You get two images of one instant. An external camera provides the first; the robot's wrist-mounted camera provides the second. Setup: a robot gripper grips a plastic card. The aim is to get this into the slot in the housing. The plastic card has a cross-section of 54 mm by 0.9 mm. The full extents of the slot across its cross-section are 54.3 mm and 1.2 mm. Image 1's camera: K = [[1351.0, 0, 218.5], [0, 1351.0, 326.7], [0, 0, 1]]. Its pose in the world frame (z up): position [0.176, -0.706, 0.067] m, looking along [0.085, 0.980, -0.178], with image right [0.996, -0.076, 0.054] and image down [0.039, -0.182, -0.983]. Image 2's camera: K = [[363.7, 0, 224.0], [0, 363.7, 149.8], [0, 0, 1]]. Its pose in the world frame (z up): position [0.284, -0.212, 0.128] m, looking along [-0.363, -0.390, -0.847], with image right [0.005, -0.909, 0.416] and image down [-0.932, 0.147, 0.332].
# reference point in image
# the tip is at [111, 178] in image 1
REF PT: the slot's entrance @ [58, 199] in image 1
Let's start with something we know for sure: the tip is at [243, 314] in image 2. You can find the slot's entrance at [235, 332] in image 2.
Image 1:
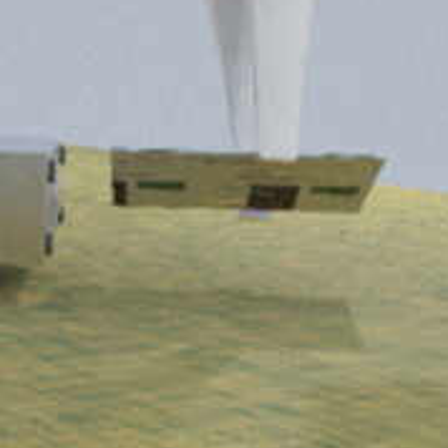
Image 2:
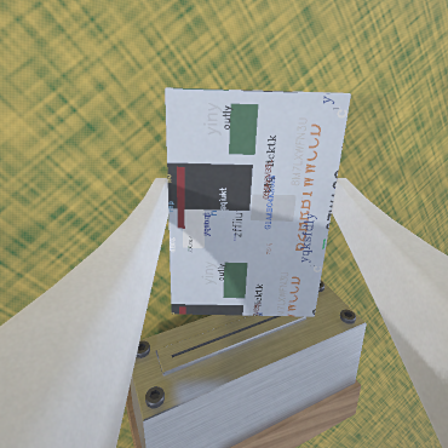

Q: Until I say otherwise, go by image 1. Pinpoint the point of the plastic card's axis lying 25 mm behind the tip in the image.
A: [187, 180]

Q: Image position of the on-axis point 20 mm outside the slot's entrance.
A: [119, 202]

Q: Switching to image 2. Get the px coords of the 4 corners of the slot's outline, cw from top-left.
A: [173, 354], [287, 311], [288, 313], [174, 356]

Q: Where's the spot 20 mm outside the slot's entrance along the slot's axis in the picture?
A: [235, 294]

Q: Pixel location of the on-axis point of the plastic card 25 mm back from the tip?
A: [246, 261]

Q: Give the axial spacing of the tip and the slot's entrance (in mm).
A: 16.8 mm

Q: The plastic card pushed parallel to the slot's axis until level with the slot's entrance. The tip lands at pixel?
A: [242, 347]

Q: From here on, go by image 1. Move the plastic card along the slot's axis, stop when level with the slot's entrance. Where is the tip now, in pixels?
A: [59, 176]

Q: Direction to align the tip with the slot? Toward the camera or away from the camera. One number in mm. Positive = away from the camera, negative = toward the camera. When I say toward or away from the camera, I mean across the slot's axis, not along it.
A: 0.0

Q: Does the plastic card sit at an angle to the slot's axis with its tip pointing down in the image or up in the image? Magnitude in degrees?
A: Down, 1°

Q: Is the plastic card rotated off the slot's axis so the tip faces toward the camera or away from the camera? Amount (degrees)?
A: Away, 1°

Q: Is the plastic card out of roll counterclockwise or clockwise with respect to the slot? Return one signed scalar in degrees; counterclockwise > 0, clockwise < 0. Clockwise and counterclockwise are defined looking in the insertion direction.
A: -24

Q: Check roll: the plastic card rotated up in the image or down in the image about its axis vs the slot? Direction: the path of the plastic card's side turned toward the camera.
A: Up

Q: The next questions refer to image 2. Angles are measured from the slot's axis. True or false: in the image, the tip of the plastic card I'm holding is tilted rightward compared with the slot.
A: False

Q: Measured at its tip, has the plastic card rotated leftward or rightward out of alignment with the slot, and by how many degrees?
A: Leftward, 2°
